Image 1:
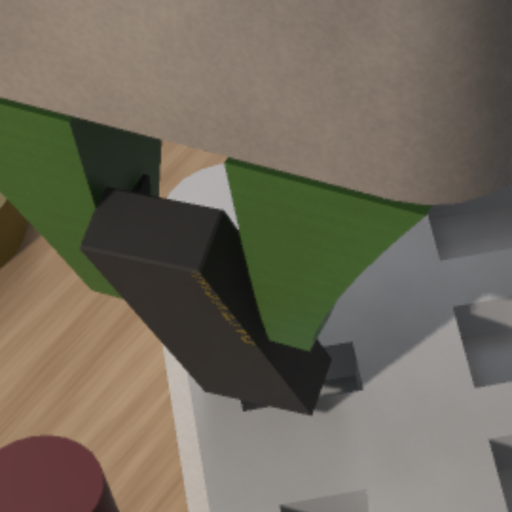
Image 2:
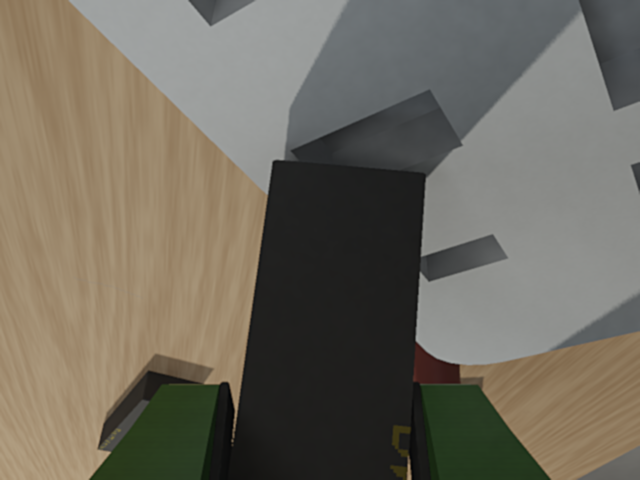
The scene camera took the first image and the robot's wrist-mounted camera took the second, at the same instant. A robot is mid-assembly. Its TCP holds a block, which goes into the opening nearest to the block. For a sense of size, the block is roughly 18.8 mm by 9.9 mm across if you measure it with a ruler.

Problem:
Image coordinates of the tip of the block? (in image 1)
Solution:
(269, 376)
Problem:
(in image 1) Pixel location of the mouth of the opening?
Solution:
(298, 376)
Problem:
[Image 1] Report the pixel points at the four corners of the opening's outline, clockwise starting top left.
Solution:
(233, 362), (352, 341), (363, 390), (242, 411)
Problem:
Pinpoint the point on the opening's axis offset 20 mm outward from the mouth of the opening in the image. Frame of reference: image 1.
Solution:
(288, 293)
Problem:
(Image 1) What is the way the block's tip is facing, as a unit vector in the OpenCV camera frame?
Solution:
[0.19, 0.44, 0.88]
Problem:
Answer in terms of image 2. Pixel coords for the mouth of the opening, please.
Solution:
(375, 148)
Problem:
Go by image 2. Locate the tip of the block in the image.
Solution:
(348, 180)
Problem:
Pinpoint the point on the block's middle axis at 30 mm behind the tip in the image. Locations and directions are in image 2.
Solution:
(324, 419)
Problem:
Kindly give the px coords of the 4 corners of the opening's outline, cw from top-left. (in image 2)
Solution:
(290, 150), (429, 89), (463, 145), (331, 196)
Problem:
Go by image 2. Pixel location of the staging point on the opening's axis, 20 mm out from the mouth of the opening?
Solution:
(382, 279)
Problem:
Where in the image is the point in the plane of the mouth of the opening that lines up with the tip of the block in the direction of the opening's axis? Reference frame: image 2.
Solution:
(348, 166)
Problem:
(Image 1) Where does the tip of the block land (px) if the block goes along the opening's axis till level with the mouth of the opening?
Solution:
(270, 386)
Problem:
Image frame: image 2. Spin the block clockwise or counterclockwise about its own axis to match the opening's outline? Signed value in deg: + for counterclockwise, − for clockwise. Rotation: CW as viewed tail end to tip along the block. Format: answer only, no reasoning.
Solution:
32
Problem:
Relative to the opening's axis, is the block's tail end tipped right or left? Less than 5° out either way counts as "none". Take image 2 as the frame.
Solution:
Left
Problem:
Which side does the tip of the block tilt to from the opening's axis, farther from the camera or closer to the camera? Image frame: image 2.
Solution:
Closer
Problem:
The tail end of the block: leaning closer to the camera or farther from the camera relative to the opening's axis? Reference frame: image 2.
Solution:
Farther
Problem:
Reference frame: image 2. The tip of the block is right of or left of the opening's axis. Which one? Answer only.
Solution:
Left
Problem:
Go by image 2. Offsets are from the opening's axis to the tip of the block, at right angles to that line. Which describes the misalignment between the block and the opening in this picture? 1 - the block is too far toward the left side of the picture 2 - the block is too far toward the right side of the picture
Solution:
1
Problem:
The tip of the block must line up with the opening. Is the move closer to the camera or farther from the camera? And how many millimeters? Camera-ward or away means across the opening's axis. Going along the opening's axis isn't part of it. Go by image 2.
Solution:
Closer, 3 mm
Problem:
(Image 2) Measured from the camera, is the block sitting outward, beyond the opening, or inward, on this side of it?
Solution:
Outward
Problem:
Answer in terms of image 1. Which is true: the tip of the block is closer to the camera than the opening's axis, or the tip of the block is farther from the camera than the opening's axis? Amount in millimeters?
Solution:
Closer, 1 mm
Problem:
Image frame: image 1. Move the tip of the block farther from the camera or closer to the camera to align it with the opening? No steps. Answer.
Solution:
Farther
